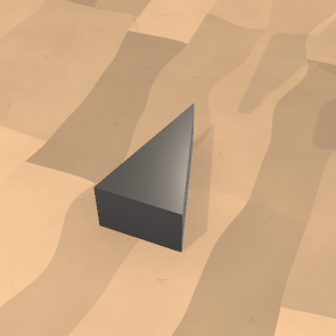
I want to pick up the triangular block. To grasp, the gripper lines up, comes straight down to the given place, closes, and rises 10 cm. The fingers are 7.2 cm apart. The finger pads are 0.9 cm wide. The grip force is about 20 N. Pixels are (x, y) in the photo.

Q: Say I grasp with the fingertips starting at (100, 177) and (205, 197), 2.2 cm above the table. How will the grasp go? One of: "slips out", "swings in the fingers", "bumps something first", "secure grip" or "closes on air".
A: secure grip
